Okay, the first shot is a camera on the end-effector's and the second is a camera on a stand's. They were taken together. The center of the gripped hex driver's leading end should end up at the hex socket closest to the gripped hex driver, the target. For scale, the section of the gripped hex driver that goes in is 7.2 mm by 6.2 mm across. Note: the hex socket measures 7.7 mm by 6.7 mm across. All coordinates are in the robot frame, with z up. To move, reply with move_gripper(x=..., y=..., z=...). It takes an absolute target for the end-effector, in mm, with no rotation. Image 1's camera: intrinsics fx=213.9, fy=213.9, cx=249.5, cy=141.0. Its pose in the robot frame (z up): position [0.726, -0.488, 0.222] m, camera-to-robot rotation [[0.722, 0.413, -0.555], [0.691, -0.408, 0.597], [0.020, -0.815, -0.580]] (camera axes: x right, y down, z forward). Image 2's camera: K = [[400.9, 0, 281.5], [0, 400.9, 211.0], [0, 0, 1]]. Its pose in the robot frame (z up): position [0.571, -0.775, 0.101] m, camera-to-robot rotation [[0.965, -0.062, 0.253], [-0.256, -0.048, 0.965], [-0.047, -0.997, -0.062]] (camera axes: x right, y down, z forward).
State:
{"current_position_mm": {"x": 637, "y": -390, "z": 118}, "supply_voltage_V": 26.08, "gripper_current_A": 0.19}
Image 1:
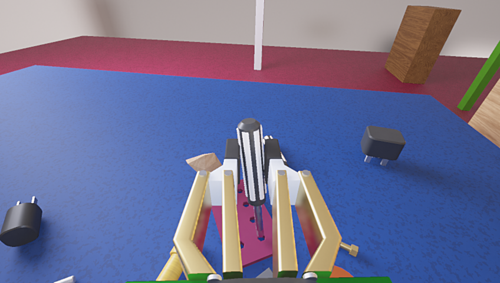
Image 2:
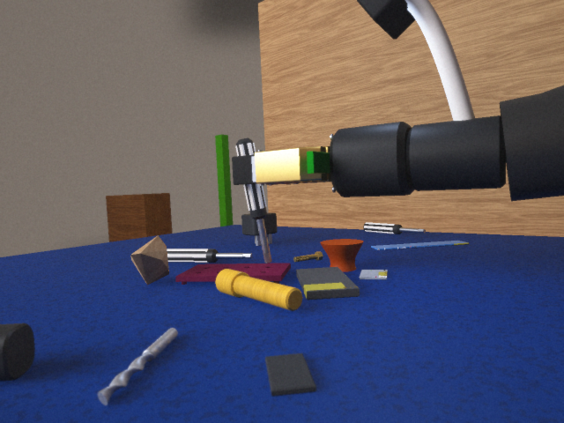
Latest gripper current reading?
0.19 A
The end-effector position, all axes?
{"x": 637, "y": -390, "z": 118}
